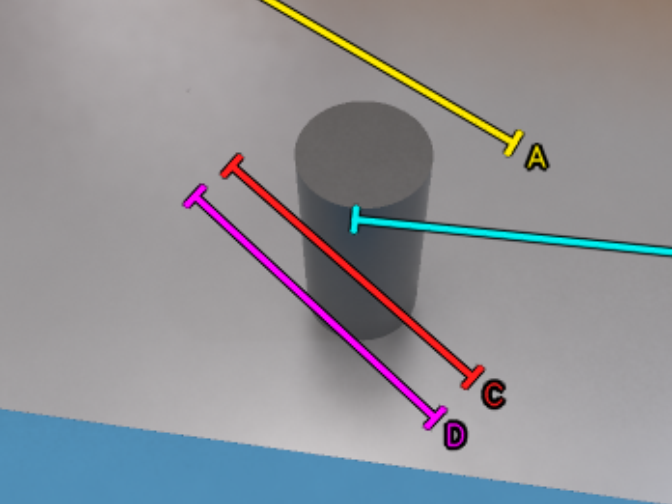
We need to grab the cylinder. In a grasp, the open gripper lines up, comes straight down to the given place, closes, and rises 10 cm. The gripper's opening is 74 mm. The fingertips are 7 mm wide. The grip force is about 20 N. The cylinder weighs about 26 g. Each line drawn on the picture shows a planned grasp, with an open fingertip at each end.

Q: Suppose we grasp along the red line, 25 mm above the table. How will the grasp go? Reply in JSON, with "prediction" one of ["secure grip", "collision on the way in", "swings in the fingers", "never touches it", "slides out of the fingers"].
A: {"prediction": "secure grip"}
